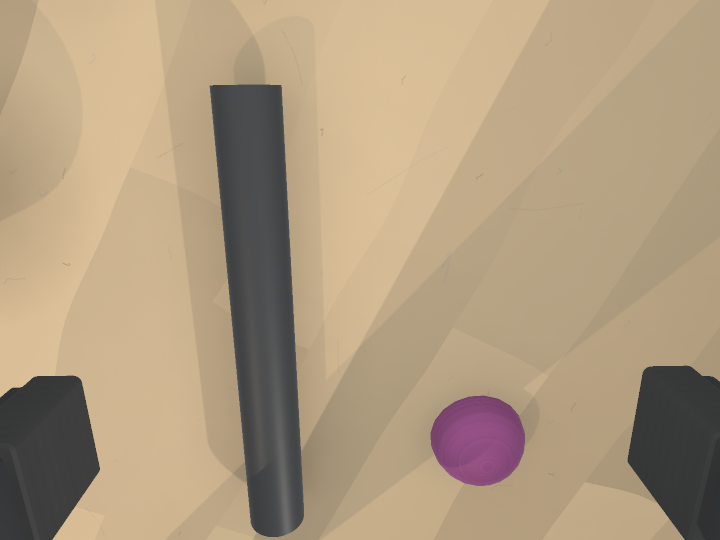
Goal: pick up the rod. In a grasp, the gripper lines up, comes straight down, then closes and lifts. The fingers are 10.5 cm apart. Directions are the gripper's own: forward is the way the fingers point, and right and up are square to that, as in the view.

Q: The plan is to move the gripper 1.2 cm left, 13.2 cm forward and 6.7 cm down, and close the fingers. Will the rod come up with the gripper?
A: Yes.

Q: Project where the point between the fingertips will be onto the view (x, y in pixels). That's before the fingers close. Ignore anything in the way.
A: [337, 377]

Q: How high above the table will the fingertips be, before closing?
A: 0.9 cm
